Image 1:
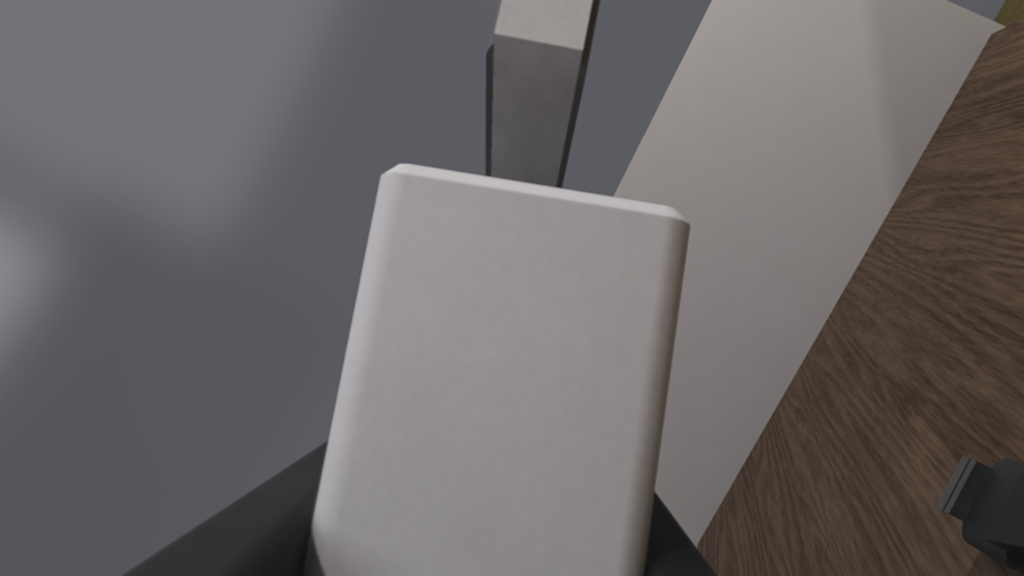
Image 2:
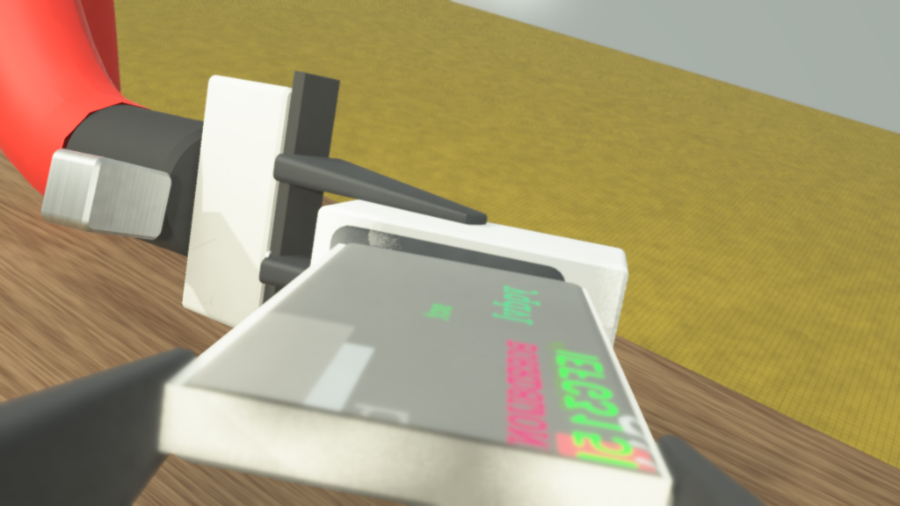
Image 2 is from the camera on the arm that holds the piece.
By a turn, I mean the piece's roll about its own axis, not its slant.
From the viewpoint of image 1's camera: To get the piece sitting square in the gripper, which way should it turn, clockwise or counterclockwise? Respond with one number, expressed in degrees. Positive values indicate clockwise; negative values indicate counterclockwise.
0
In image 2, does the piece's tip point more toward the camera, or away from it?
away
